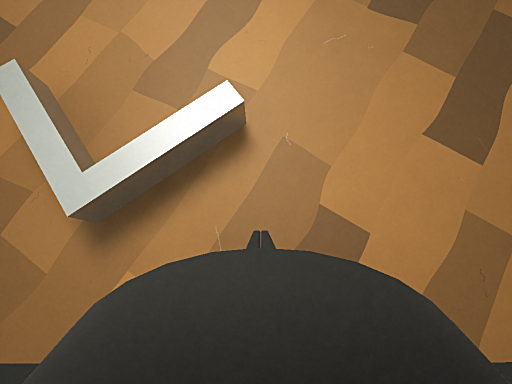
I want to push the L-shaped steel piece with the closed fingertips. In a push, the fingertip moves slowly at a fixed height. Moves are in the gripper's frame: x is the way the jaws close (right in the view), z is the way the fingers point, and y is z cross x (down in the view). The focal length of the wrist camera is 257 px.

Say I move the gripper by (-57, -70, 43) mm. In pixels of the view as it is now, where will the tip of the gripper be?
(151, 85)

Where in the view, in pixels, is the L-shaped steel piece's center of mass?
(110, 142)

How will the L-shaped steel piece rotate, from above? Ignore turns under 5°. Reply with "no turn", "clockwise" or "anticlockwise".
anticlockwise

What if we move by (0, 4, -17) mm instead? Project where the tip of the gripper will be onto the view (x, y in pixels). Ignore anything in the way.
(261, 272)

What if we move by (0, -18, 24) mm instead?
(260, 187)

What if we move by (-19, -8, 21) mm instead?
(223, 208)

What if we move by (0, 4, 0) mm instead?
(260, 250)

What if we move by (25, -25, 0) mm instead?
(319, 186)
